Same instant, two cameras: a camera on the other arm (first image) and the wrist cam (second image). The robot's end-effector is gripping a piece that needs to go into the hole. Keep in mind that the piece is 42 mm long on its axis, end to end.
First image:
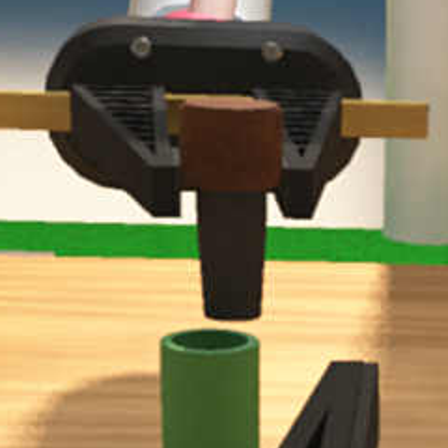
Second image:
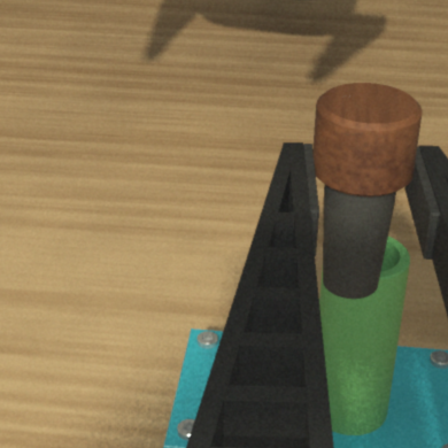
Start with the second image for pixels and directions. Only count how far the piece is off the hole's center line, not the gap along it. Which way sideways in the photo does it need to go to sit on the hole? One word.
right
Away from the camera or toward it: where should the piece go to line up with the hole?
Away from it
